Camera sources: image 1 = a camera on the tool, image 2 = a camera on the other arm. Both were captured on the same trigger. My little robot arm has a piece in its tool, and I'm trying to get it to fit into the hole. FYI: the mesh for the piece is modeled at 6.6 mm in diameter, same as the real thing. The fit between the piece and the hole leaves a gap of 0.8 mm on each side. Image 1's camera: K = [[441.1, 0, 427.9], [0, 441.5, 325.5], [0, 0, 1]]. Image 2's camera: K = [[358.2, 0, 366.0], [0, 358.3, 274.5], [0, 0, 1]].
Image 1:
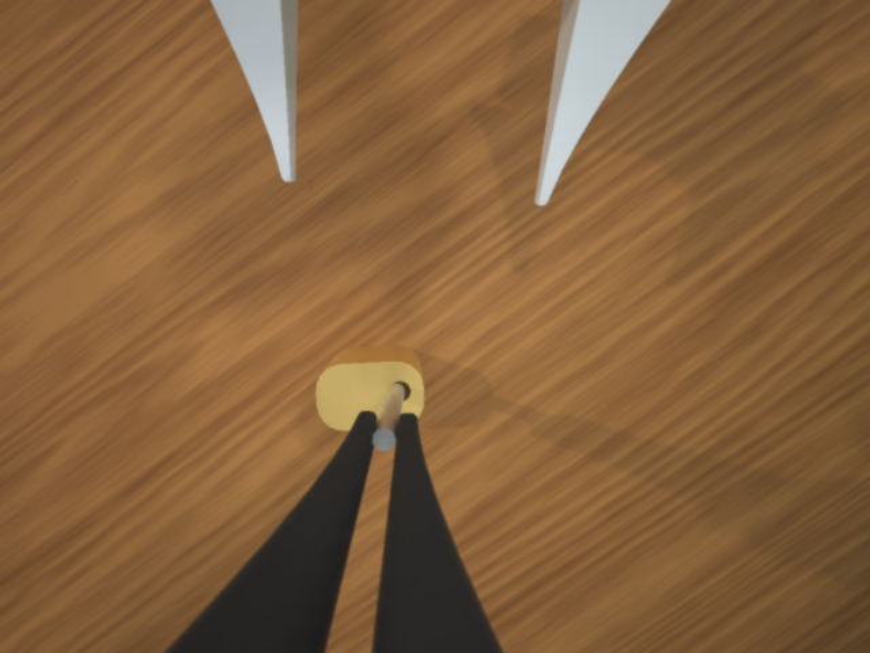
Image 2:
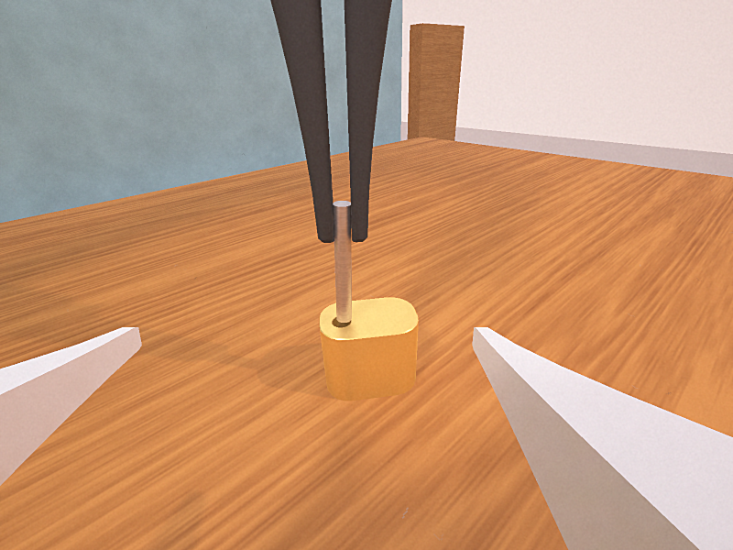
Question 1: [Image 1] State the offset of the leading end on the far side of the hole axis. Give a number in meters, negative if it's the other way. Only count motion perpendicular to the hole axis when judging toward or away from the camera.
-0.0006
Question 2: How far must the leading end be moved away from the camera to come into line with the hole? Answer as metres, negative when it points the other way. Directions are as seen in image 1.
0.0006
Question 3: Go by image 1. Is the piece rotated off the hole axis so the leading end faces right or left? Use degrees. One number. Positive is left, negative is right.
-3
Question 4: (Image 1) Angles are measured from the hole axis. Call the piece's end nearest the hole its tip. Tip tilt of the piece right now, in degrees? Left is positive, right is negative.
-3°
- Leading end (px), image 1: [396, 391]
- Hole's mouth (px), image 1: [400, 391]
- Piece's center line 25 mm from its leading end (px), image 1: [391, 410]
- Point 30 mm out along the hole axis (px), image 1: [398, 417]
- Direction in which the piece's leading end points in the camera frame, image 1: [0.00, -0.11, 0.99]
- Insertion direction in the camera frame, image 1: [-0.05, -0.14, 0.99]
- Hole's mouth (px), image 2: [341, 321]
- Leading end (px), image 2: [344, 318]
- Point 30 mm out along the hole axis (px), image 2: [336, 260]
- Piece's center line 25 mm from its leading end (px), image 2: [343, 267]
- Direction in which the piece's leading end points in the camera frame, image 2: [-0.02, 0.86, 0.51]
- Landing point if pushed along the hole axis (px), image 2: [344, 322]
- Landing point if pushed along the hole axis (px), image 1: [396, 390]
